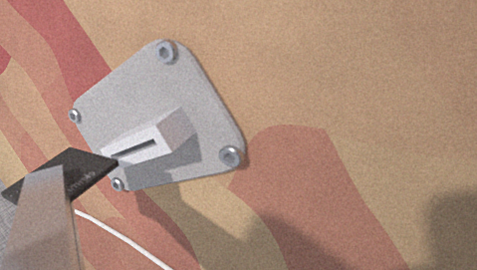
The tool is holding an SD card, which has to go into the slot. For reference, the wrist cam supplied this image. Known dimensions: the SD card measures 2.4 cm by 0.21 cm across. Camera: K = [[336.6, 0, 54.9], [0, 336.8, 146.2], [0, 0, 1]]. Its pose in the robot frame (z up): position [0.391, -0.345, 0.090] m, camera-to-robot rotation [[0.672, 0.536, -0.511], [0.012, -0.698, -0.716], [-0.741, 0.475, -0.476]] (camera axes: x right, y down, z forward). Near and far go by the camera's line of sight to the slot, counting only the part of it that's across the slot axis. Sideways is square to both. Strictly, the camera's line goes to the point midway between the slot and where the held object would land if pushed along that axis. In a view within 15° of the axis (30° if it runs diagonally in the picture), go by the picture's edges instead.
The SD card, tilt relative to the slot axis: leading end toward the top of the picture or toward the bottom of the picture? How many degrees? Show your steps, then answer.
Leading end at (93, 155)
10 mm back along its center line: (72, 169)
If it were straight, that would be at (72, 169)
The difference has a component of 0.0 px toward the top of the picture
At about 3.0 px/mm, that's 0.0 / 3.0 = 0.0 mm
Its rear end leans asin(0.0 / 10) = 0° that way
Answer: 0°

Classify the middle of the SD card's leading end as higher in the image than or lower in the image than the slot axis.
higher

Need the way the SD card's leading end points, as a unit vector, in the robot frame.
[0.00, 0.00, -1.00]

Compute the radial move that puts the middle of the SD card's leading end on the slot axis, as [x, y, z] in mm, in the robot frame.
[9.0, 2.9, 0.0]

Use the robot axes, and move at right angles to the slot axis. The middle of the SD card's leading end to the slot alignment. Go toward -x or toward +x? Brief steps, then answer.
Move toward the bottom of the picture ≈ 6.6 mm, along [0.88, -0.47, 0.00]
Move further from the camera ≈ -6.8 mm, along [-0.47, -0.88, 0.00]
x: 6.6 × 0.88 + -6.8 × -0.47 = 9.0 mm
Answer: +x

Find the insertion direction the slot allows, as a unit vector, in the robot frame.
[0.00, 0.00, -1.00]

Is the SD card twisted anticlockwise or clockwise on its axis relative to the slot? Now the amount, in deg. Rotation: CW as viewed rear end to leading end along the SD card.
clockwise, 27°

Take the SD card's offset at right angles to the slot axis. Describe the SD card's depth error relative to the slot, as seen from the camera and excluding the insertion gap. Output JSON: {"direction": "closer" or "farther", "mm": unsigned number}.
{"direction": "farther", "mm": 6.8}

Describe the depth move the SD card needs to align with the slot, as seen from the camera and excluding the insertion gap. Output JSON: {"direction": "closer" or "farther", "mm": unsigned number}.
{"direction": "closer", "mm": 6.8}
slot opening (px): (131, 150)
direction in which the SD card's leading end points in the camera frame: [0.74, -0.47, 0.48]
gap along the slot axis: 9.2 mm
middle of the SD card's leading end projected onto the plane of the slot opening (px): (110, 142)
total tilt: 0°
